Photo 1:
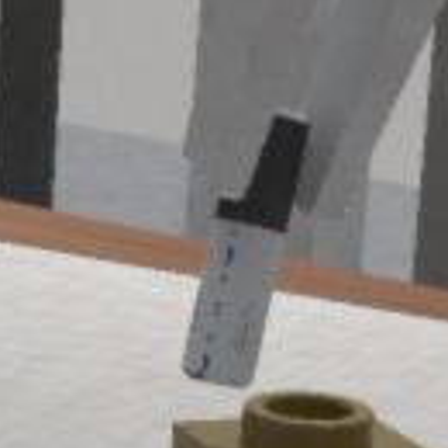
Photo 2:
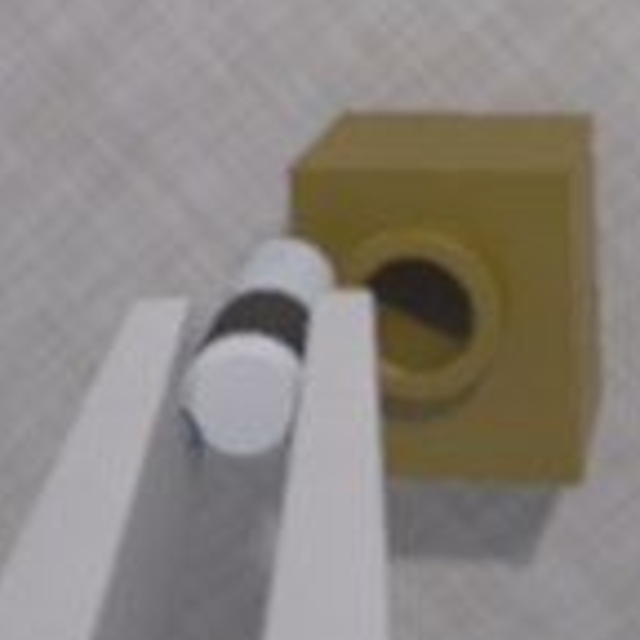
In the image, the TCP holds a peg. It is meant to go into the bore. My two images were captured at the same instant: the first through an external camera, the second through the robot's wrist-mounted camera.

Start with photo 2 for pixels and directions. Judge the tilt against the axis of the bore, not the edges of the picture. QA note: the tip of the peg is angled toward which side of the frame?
Left
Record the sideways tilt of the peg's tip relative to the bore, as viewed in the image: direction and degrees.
Left, 13°
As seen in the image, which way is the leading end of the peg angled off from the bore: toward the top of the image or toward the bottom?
bottom
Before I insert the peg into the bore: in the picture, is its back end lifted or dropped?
Lifted
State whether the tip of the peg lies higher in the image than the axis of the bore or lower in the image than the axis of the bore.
Higher
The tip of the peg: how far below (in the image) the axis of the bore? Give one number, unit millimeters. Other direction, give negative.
-4.1
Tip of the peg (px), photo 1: (214, 383)
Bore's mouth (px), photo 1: (309, 407)
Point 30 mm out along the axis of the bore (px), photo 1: (324, 214)
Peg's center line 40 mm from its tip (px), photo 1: (272, 126)
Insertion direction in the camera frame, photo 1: [-0.10, 0.97, 0.21]
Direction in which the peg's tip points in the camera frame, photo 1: [-0.22, 0.98, -0.03]
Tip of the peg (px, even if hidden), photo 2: (285, 286)
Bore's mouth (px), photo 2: (413, 318)
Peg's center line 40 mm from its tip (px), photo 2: (247, 394)
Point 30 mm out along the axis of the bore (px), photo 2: (343, 445)
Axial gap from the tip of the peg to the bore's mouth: 3.0 mm
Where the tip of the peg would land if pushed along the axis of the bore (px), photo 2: (293, 276)
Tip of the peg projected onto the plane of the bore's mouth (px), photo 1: (213, 403)
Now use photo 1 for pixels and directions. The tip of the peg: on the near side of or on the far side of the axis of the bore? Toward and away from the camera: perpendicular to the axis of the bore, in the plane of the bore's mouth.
Near side
